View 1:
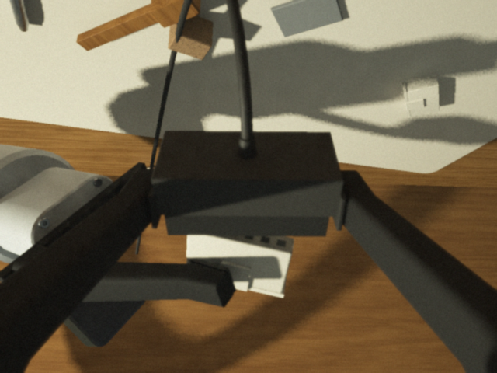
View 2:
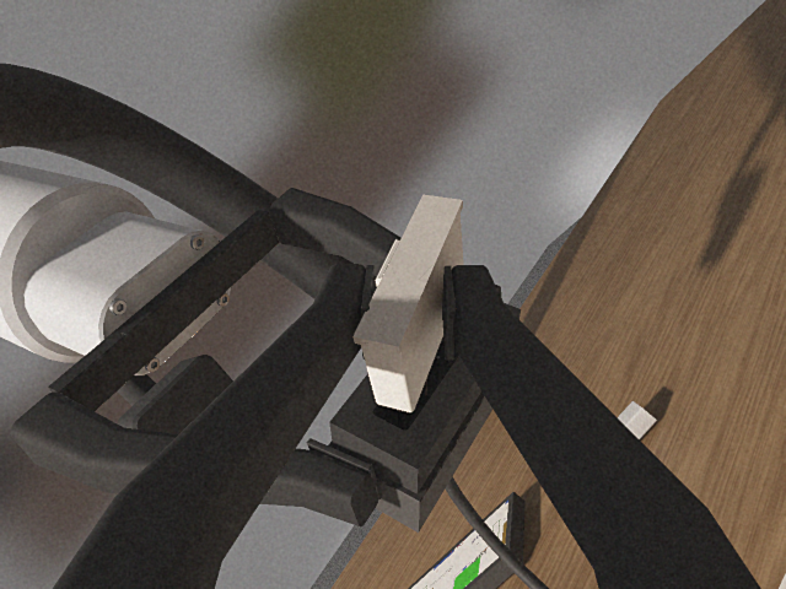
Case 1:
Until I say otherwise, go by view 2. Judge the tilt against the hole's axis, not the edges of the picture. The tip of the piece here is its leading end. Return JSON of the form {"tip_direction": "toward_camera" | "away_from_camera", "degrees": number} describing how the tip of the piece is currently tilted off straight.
{"tip_direction": "away_from_camera", "degrees": 3}

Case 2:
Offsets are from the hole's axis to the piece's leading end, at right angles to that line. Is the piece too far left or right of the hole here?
left

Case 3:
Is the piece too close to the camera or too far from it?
Too close

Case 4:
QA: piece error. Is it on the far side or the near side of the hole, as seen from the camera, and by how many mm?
Near side, 1 mm

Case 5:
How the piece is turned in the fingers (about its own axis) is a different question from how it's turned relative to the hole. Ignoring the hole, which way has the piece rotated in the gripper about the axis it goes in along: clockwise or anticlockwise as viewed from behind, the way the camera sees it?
clockwise

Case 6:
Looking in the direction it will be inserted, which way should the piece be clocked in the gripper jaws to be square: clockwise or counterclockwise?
Counterclockwise

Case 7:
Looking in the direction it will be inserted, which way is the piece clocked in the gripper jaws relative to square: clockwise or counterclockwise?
Clockwise

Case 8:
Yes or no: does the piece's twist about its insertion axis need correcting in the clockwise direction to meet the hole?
Yes

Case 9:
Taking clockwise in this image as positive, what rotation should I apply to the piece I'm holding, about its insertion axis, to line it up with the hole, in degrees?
+11°

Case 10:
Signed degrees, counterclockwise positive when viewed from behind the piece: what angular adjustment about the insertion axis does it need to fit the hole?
-11

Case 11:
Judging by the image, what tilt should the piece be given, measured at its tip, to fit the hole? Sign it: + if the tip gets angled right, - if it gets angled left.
-6°

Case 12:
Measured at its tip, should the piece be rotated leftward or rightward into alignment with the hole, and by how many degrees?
Leftward, 6°
